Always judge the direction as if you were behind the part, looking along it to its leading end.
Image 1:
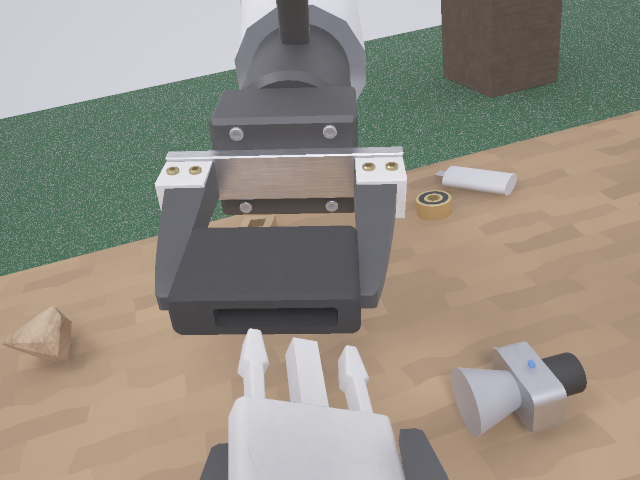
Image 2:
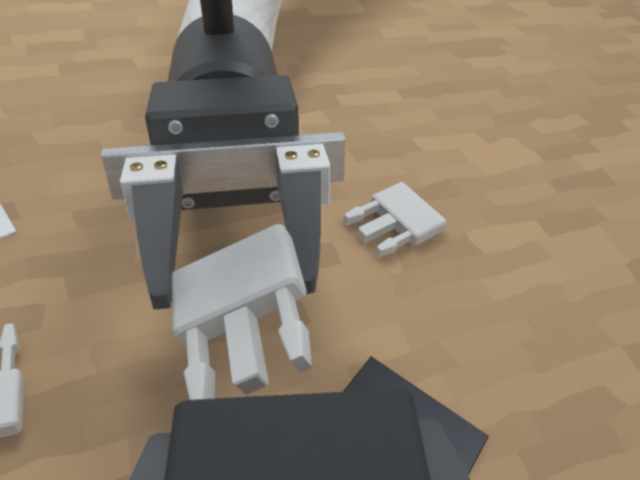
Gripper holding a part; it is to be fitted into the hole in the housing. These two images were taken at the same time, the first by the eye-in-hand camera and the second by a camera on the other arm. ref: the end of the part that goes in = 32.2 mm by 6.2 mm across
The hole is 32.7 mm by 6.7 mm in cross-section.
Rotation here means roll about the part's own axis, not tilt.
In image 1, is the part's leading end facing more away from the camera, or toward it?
Away
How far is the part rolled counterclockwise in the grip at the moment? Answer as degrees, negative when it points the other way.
-22.8
